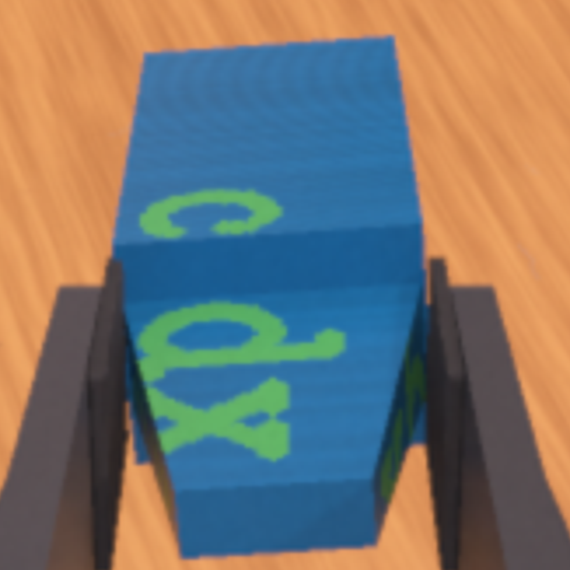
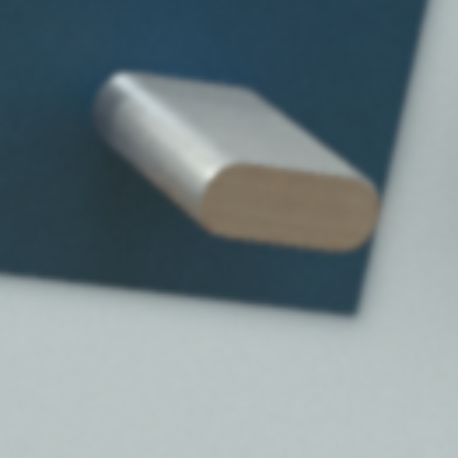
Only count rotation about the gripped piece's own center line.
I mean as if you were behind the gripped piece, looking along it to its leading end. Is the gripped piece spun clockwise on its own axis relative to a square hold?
No
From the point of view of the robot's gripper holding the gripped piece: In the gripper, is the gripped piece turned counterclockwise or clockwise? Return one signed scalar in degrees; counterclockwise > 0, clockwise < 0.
4
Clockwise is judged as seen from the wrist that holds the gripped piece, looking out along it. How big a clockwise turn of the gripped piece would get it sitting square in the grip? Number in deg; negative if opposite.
4
